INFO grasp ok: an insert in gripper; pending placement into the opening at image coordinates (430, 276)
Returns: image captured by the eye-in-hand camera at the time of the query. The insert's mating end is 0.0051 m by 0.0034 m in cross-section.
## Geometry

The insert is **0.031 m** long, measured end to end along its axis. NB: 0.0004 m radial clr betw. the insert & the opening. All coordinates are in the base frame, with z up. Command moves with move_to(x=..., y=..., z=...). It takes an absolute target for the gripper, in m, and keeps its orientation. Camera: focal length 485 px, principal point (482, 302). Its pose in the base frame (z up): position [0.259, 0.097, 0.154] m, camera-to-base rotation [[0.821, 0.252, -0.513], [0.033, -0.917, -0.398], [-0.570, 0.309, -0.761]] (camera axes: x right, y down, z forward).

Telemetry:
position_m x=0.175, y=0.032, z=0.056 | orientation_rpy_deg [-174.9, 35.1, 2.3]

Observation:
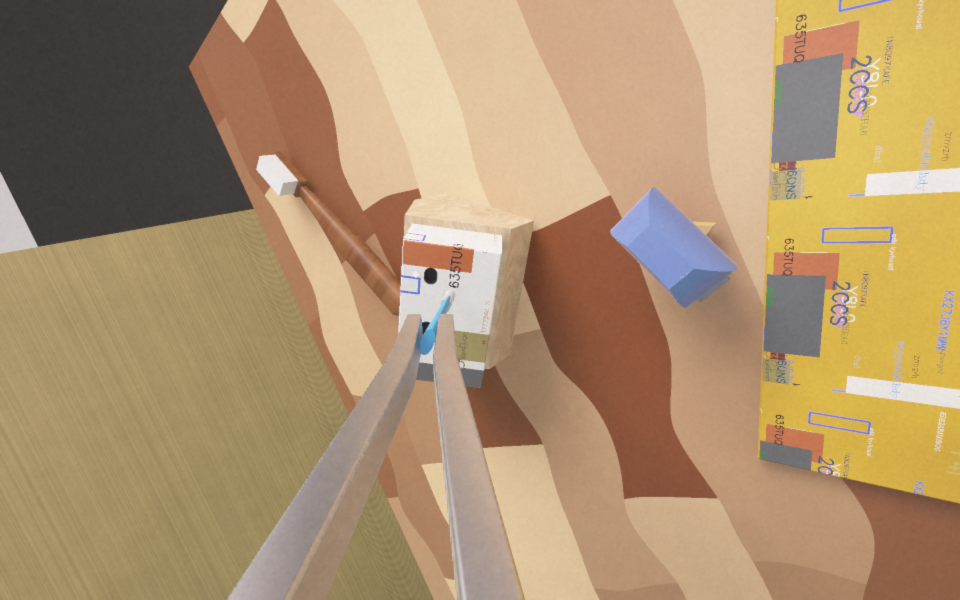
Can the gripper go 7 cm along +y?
move_to(x=0.175, y=0.102, z=0.056)

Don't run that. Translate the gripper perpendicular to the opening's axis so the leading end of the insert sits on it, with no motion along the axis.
move_to(x=0.169, y=0.037, z=0.060)
